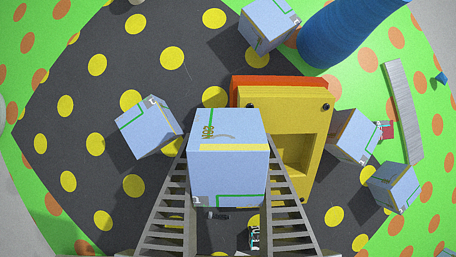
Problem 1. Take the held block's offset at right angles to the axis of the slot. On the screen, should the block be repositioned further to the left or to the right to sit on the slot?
It should be repositioned further to the right.
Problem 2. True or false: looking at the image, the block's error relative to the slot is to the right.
False
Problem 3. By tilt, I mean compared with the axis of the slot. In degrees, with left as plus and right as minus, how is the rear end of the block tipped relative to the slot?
+2°
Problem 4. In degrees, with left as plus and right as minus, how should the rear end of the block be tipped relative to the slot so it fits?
-2°
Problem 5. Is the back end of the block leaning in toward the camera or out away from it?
toward
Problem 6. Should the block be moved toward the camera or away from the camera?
away from the camera
